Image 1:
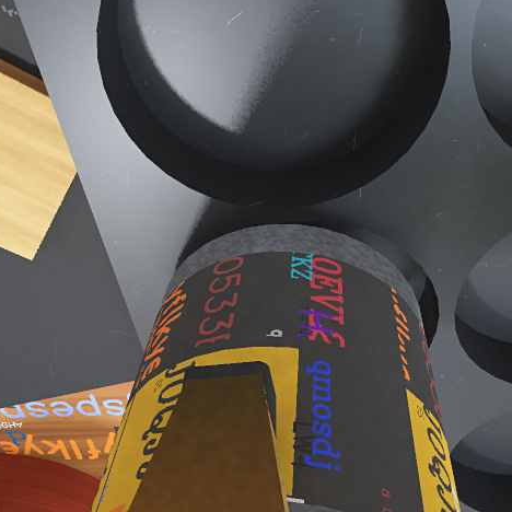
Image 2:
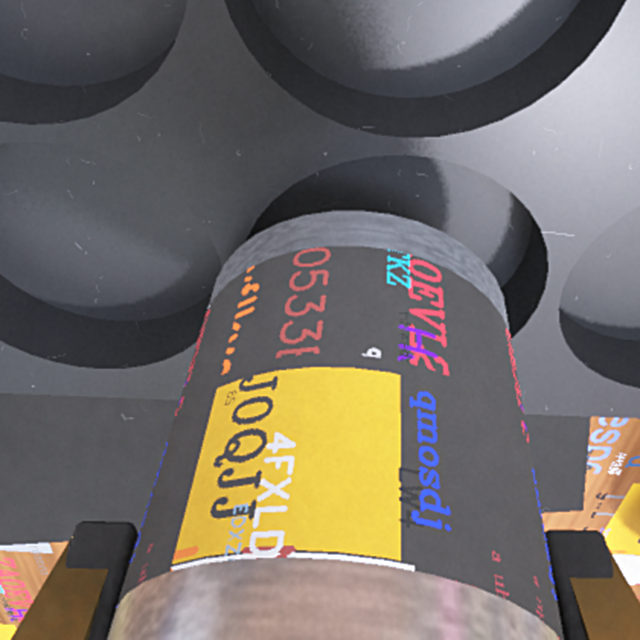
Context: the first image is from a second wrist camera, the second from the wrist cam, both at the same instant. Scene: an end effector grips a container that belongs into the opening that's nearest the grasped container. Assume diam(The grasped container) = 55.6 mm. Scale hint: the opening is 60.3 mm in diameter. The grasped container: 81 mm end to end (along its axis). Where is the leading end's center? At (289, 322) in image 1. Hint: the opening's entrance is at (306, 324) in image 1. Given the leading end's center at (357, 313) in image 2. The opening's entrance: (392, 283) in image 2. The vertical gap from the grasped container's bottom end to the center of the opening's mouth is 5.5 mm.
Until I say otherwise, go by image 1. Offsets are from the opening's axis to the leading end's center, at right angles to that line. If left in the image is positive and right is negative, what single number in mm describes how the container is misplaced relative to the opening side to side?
+4 mm
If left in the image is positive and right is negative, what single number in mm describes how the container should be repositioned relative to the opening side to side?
-4 mm
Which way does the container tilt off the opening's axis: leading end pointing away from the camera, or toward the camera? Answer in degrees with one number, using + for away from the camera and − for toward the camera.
+2
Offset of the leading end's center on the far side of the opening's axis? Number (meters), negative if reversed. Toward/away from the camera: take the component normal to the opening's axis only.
-0.007
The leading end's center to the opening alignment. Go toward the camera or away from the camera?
Away
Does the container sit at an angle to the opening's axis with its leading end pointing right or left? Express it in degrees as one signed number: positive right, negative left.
+3
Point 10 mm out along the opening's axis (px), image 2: (394, 321)
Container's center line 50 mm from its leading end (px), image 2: (338, 605)
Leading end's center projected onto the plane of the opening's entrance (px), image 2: (357, 293)
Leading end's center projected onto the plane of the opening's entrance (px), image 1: (289, 304)
